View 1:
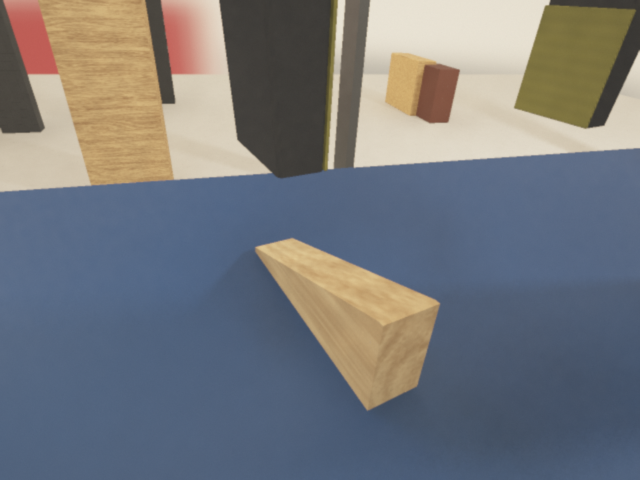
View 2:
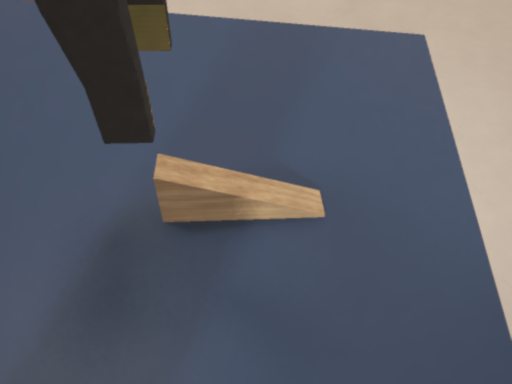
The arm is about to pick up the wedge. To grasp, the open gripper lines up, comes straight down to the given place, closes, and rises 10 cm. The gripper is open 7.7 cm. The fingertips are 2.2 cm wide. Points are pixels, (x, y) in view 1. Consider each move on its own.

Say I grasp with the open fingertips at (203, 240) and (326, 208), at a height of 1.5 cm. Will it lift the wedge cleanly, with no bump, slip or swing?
No.

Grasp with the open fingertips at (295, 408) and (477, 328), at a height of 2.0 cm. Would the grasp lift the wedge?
Yes.

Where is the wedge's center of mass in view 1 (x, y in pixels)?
(340, 303)
